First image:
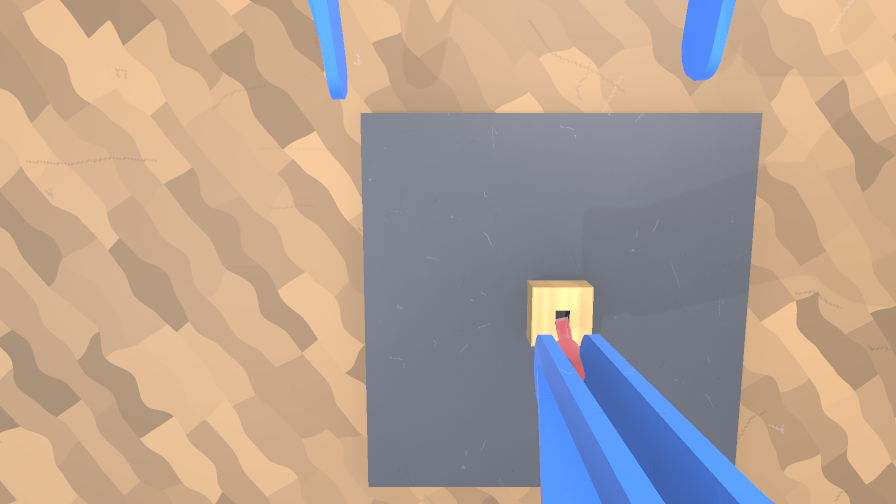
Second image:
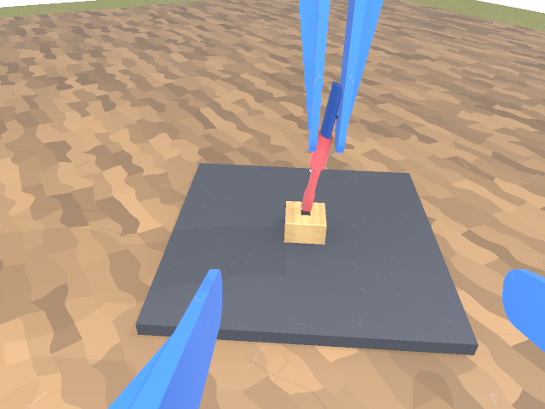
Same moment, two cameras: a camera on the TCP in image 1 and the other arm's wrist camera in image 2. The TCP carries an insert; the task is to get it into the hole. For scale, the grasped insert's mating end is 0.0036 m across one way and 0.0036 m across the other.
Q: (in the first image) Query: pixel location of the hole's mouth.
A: (562, 317)
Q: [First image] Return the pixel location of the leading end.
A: (562, 323)
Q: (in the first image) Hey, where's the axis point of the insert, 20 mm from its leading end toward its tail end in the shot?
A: (566, 349)
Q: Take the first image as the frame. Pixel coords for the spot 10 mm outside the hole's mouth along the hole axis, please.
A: (569, 326)
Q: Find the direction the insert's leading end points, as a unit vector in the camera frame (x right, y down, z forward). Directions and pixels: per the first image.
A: [0.15, -0.21, 0.97]
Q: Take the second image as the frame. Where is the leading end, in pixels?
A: (305, 209)
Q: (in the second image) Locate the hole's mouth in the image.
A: (305, 212)
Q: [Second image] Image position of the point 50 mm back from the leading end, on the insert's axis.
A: (334, 100)
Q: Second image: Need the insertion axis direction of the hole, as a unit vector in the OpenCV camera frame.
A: [-0.03, 0.83, 0.55]
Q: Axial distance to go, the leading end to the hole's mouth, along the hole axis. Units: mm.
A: 0 mm
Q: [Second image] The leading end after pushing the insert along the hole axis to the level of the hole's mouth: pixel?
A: (305, 210)
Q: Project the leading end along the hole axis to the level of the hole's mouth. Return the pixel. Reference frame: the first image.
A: (562, 322)
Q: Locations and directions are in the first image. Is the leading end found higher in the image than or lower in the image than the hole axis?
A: Lower
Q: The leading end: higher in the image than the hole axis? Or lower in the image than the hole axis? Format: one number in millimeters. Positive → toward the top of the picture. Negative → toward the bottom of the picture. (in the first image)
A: -2
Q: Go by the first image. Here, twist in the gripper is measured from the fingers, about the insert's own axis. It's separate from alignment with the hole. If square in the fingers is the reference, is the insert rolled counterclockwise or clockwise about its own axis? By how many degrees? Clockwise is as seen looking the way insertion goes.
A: Counterclockwise, 15 degrees
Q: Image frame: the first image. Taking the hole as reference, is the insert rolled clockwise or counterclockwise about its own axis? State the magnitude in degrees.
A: Counterclockwise, 15 degrees
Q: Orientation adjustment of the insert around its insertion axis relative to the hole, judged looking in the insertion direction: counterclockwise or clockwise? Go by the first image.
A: clockwise
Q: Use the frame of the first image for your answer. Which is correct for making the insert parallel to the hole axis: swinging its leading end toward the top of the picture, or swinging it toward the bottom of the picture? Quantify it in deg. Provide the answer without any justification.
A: Down, 4 degrees
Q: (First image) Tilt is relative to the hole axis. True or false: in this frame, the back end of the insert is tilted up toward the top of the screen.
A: False
